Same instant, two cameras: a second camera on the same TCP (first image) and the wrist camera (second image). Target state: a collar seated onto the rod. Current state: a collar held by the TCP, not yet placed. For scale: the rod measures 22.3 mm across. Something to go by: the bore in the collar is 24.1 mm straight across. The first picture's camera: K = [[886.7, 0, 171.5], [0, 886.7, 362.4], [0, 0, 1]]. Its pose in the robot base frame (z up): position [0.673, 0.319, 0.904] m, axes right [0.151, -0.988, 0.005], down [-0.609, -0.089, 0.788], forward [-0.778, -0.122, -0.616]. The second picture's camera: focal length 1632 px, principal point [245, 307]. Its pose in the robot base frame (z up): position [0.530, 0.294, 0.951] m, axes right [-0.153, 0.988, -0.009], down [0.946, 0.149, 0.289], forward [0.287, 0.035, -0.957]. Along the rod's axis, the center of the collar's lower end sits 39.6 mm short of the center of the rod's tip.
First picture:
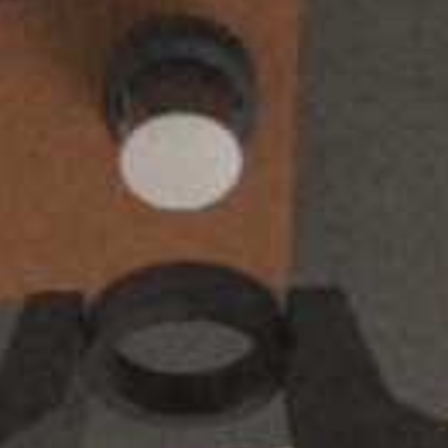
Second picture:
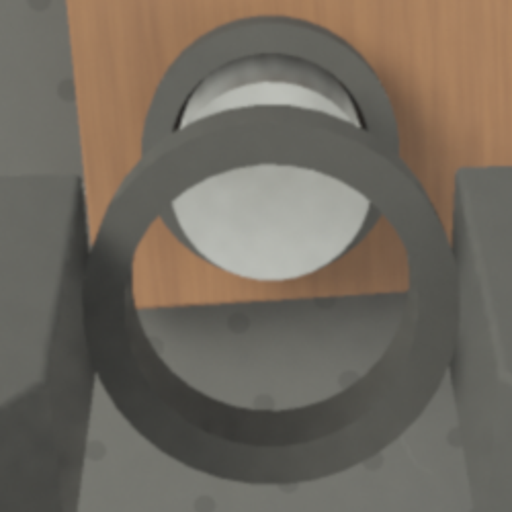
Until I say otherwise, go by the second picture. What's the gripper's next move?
It's lined up and straight, so push it straight on.
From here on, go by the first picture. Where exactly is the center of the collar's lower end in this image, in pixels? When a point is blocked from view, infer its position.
[185, 327]
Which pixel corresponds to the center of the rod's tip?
[180, 164]
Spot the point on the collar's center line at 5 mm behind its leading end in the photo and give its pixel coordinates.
[185, 352]
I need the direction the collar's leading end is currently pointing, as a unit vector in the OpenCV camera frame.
[-0.01, -0.79, 0.61]
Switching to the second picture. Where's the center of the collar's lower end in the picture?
[270, 280]
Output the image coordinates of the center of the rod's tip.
[270, 182]
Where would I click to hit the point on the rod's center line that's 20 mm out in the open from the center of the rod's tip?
[272, 226]
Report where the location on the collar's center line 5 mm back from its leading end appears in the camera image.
[270, 296]
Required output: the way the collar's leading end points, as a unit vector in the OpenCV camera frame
[0.01, -0.28, 0.96]
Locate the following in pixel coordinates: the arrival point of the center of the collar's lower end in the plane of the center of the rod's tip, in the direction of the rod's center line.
[268, 182]
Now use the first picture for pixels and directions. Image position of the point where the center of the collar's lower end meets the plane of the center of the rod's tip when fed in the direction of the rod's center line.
[182, 164]
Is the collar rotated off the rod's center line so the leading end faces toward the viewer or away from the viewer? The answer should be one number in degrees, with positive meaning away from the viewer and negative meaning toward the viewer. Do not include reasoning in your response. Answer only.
-0.2
